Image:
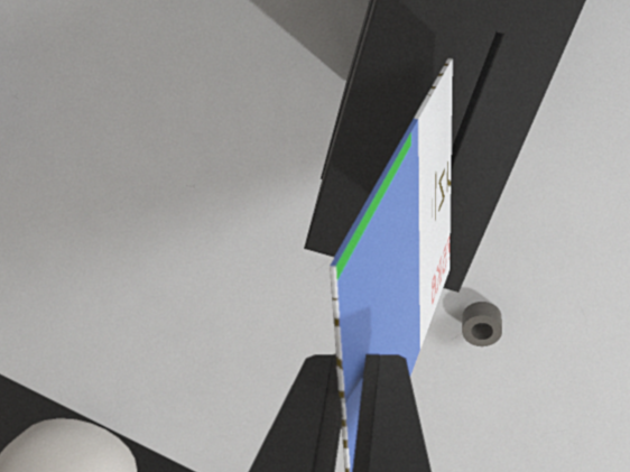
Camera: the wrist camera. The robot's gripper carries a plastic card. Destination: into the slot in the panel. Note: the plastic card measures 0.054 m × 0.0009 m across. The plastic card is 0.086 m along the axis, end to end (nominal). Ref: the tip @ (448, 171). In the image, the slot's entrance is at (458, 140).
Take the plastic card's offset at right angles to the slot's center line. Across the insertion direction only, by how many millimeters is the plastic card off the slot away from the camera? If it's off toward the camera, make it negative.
+5.4 mm

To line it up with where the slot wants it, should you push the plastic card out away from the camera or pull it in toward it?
Pull in

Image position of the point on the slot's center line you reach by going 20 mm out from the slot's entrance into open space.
(457, 183)

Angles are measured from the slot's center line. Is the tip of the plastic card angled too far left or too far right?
Too far right

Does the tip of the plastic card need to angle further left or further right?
Further left

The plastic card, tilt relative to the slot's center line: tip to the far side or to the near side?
Far side

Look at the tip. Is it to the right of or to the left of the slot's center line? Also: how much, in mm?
1.9 mm left

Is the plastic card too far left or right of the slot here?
left

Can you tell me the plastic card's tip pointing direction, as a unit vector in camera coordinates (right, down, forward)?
[0.20, -0.54, 0.81]

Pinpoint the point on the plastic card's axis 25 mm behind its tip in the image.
(426, 223)

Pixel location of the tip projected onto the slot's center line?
(457, 151)

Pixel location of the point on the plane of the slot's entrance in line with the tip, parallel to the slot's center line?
(449, 160)

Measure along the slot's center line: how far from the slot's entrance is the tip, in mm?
5.1 mm

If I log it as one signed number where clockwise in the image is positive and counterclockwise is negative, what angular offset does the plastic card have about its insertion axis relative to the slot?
-18°

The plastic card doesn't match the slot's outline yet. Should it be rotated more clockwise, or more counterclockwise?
It should be rotated more clockwise.

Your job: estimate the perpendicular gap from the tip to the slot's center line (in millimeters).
5.7
